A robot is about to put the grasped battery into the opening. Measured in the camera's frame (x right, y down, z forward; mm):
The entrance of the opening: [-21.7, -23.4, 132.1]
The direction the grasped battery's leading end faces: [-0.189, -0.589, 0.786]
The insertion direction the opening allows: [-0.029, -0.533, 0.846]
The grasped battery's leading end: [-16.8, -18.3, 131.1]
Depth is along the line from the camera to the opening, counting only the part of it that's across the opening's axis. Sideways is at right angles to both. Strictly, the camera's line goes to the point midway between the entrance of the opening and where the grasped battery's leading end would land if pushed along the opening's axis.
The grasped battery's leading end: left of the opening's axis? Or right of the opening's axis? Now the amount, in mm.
right, 5.6 mm

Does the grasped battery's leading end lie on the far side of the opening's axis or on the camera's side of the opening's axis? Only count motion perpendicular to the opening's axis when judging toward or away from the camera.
far side

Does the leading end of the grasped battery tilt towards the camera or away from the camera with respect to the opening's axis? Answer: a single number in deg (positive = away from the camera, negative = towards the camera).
-2

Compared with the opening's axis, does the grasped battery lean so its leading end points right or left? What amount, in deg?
left, 10°
